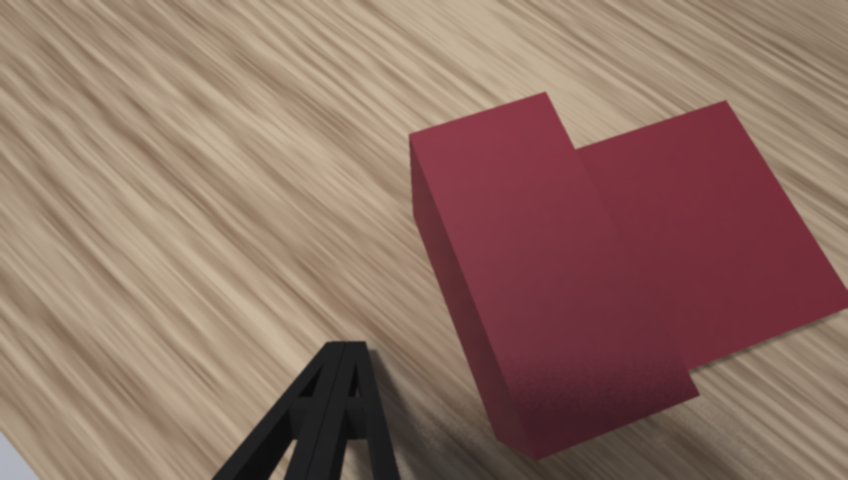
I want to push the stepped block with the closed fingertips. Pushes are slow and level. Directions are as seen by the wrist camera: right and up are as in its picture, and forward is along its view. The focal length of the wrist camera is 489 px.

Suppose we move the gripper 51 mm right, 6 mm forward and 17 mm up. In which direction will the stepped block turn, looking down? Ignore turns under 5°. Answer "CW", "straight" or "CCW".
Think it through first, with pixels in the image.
The push goes from [346, 351] to [562, 276].
In the image, it goes mostly right.
The center of mass is at [574, 266]. Projected to the push's height, it's at [563, 276].
The push's line passes through the center of mass.
Pushing right, through the center of mass, slides it with almost no turn.
Answer: straight
